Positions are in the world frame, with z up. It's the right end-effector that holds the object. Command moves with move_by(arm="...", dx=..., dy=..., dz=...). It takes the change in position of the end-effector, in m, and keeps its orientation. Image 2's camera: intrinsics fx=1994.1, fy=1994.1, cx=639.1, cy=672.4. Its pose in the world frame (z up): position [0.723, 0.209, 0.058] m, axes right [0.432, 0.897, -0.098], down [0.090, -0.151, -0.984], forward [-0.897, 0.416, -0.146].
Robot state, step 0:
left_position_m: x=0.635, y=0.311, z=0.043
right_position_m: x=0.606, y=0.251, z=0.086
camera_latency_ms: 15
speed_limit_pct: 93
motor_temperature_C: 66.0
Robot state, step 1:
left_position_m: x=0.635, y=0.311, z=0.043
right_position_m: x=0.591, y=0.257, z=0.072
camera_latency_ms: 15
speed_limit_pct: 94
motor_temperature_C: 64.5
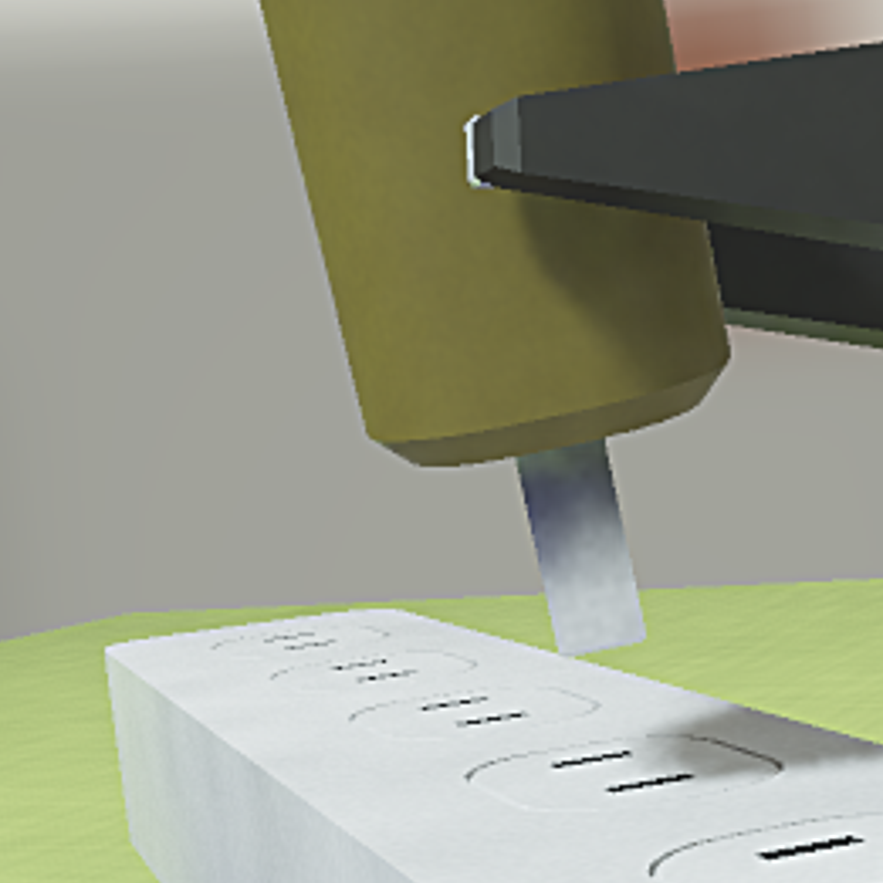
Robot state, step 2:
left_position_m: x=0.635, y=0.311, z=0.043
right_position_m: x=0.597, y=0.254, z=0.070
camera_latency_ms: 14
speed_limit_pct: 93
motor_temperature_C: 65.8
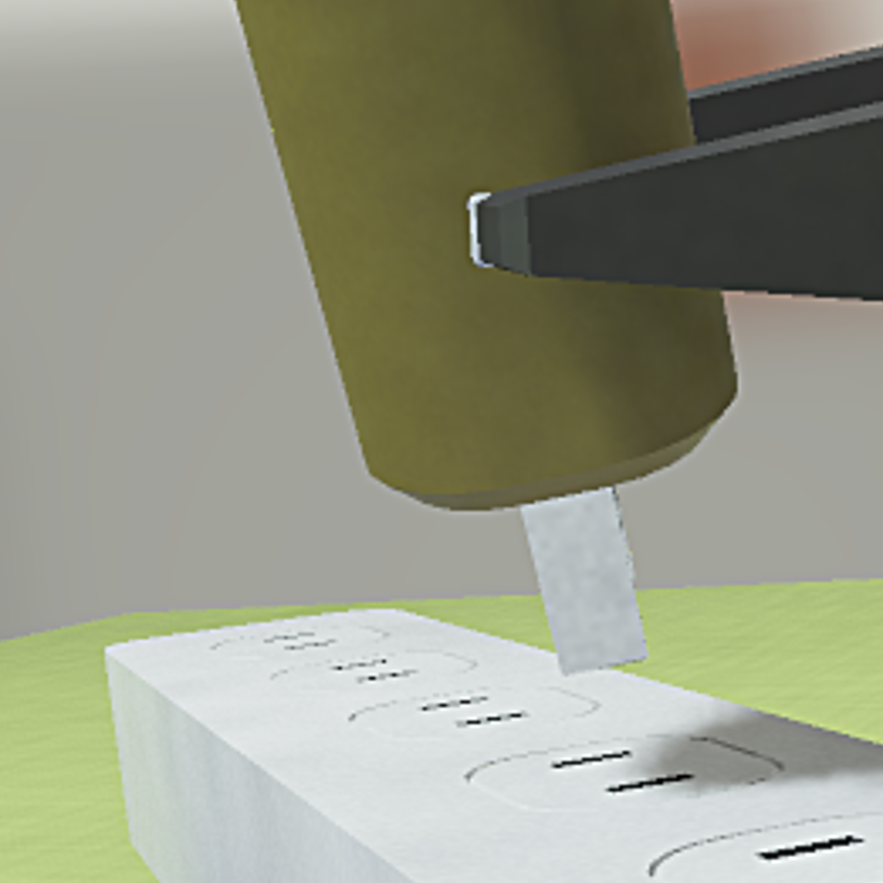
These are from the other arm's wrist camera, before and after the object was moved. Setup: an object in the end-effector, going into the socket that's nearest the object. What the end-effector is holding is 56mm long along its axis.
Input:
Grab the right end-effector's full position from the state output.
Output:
x=0.597, y=0.254, z=0.070

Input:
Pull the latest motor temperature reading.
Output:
65.8 C

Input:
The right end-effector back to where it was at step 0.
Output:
move_by(arm="right", dx=0.009, dy=-0.003, dz=0.016)

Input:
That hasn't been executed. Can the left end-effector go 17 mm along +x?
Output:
move_by(arm="left", dx=0.017, dy=0.000, dz=0.000)
